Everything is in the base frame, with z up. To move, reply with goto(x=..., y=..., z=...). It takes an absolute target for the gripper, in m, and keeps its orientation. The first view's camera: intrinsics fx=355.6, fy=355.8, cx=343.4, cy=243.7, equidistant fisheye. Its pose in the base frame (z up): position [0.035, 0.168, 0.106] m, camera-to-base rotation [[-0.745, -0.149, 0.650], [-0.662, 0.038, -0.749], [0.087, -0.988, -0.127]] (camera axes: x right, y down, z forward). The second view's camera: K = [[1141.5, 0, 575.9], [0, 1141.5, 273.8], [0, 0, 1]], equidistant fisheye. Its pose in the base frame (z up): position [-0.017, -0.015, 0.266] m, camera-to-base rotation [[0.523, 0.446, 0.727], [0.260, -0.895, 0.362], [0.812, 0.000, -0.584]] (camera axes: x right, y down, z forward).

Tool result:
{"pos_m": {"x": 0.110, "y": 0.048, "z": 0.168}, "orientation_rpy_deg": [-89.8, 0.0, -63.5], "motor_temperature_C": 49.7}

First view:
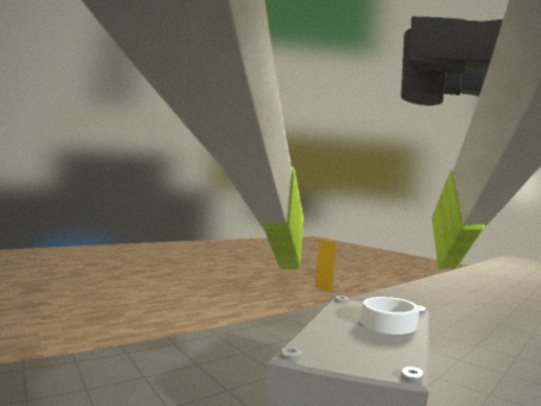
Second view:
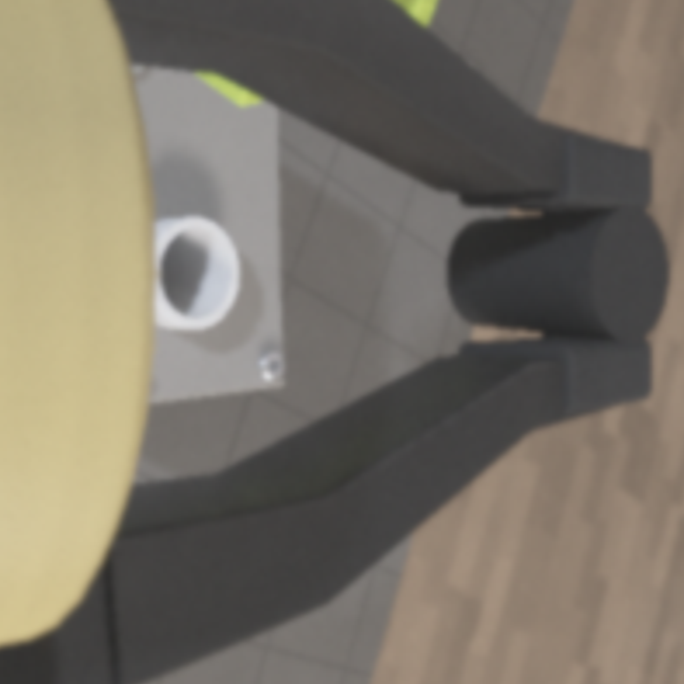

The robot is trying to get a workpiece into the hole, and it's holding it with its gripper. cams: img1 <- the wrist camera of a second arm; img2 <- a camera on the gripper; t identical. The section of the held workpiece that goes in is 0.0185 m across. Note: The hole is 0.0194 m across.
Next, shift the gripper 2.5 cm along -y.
goto(x=0.110, y=0.023, z=0.168)
